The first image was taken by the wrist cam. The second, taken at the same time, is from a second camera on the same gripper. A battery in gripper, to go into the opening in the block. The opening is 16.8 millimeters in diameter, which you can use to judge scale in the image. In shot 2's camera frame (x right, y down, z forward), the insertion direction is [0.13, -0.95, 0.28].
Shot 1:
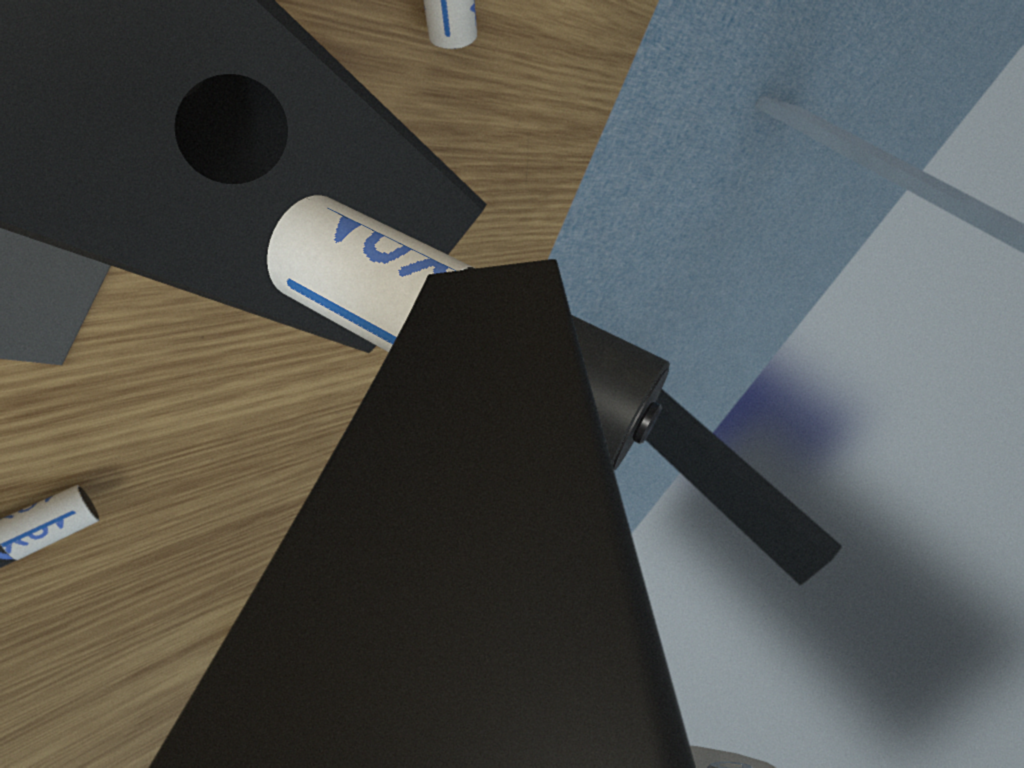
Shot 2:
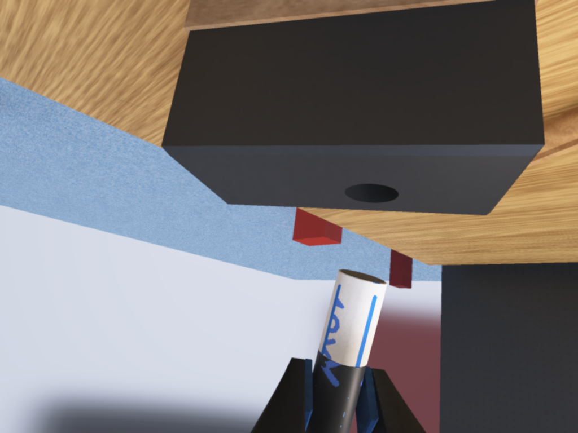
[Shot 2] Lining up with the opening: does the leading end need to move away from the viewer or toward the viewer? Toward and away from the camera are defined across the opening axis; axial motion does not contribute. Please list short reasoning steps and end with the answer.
Shot 2: leading end at (362, 275), opening at (371, 193)
Shot 1: leading end at (308, 246), opening at (234, 132)
Let g be the gap along the axis, d the offset away from shot 2's camera, and s the offset to the right in shot 2
s ≈ -0.9 mm
In shot 2 it looks 23.7 mm out along the axis: 0.93 g + 0.36 d = 23.7
In shot 1 it looks -3.3 mm across the axis (right is positive): 0.98 d - 0.18 s = -3.3
Solving: g = 26.9 mm, d = -3.5 mm
Answer: Away

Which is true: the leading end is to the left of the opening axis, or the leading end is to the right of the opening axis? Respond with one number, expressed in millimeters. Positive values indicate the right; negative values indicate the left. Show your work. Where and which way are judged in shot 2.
Leading end at (362, 275), opening at (371, 193)
Gap along the axis ≈ 26.7 mm
Pushed straight in, it lands at (368, 189)
Its miss has a component of 2.8 px to the left
Scale that way ≈ 3.26 px/mm
Offset = 2.8 / 3.26 = 0.9 mm
Answer: -0.9

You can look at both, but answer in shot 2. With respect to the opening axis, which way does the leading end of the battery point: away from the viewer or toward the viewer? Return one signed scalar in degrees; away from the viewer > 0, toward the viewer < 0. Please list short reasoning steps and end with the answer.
If it were straight, the battery would be seen about 81° from end-on
It's seen about 97° from end-on
Its rear end leans 97 - 81 = 16° away from the viewer, so its leading end points toward the viewer
Answer: -16
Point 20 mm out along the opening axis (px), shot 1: (296, 198)
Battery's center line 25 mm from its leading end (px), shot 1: (458, 325)
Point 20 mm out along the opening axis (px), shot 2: (367, 255)
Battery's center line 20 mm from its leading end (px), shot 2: (345, 342)
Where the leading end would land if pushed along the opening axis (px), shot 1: (225, 153)

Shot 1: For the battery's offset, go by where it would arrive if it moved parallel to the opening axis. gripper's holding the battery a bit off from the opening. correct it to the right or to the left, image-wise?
to the right
